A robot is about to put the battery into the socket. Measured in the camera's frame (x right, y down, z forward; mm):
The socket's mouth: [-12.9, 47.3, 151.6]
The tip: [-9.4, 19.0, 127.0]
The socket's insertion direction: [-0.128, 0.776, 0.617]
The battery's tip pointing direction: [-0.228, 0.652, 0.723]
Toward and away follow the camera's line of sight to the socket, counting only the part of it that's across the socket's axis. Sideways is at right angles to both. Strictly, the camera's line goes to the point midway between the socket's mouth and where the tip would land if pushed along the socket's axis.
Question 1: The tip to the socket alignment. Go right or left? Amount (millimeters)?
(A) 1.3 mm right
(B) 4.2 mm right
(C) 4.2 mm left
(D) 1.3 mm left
A

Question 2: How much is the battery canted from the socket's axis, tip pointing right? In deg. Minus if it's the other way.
-6

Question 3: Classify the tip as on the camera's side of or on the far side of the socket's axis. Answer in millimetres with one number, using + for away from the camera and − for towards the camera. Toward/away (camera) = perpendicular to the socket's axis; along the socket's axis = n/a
-1.6

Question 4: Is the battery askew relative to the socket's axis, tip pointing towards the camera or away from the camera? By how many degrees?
away, 9 deg
